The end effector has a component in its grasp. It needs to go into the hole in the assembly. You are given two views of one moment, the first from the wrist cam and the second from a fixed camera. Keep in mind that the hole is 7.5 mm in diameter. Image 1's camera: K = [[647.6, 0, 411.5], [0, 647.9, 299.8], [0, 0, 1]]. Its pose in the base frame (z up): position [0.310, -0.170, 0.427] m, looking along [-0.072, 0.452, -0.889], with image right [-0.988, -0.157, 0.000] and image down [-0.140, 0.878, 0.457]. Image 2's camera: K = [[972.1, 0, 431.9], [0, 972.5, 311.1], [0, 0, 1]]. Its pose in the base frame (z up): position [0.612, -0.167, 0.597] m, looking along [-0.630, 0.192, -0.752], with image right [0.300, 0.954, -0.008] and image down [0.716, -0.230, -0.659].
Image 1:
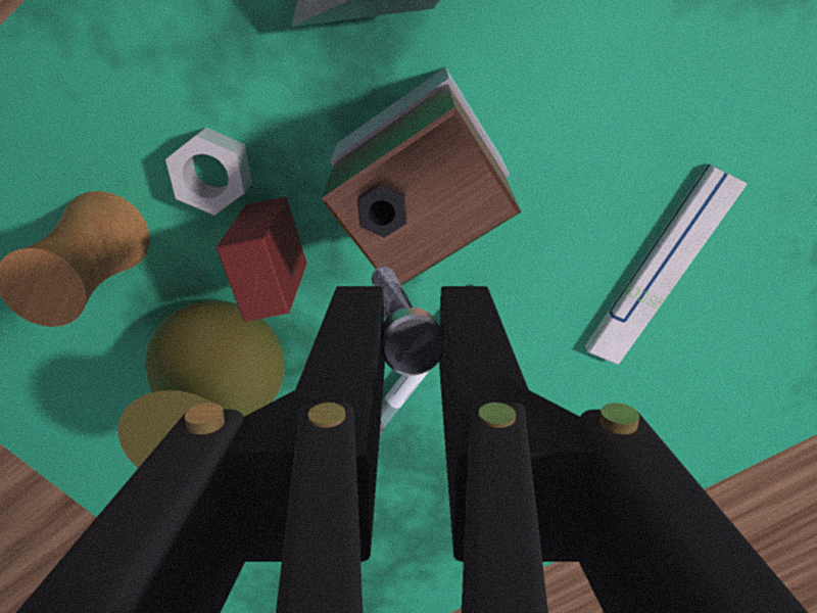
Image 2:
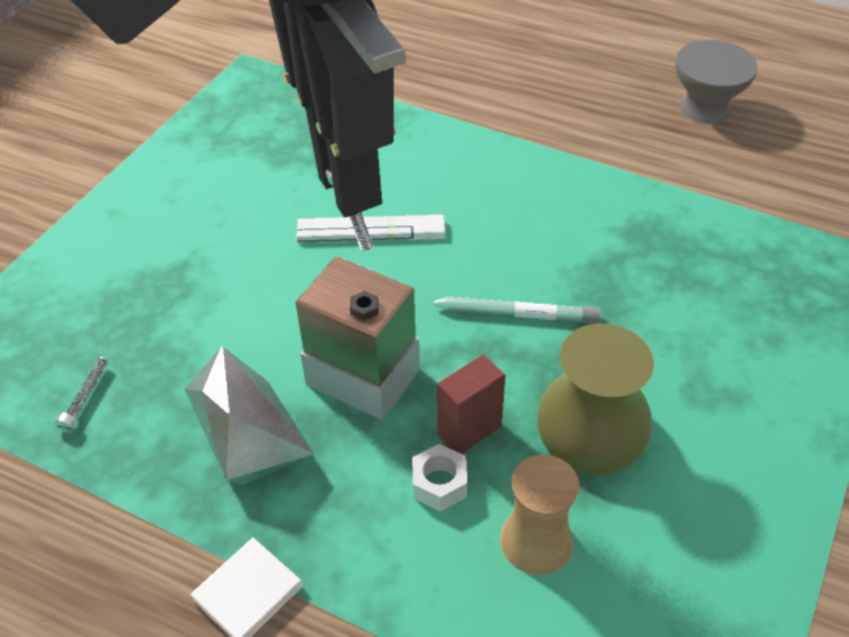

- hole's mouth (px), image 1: [381, 213]
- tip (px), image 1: [383, 278]
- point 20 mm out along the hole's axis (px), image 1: [378, 239]
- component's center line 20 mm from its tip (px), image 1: [394, 303]
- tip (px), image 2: [367, 247]
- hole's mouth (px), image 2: [364, 301]
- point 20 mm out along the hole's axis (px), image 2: [361, 272]
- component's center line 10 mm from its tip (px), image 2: [361, 230]
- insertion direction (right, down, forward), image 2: [0.01, 0.66, 0.75]
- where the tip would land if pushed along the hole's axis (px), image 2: [371, 296]
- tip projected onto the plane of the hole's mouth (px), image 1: [387, 228]
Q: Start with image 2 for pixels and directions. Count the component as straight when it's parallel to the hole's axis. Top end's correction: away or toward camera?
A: toward
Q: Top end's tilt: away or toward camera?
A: away
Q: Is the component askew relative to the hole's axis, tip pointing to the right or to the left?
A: right
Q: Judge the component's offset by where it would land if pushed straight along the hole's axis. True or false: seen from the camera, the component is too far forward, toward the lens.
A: False
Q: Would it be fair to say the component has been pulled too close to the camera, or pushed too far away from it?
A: pushed
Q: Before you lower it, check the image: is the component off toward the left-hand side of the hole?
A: No
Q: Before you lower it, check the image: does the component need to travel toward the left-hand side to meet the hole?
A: Yes
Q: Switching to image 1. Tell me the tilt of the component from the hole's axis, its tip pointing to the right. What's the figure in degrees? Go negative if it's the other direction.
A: -8
